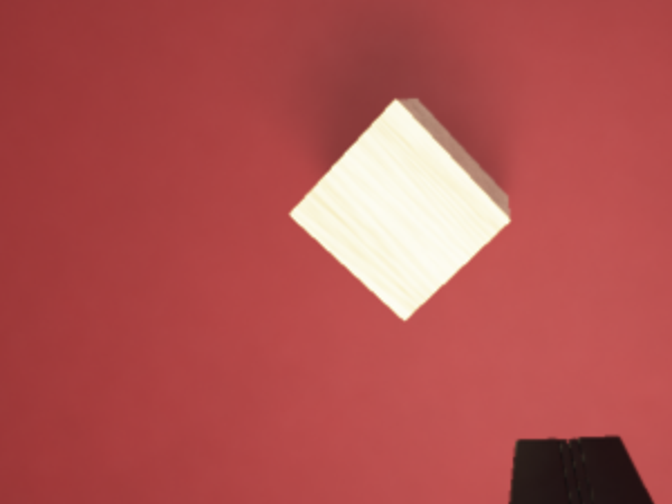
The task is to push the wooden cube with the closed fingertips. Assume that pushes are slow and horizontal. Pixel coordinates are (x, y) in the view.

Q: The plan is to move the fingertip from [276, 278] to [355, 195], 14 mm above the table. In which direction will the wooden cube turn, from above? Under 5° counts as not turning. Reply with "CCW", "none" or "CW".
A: CW
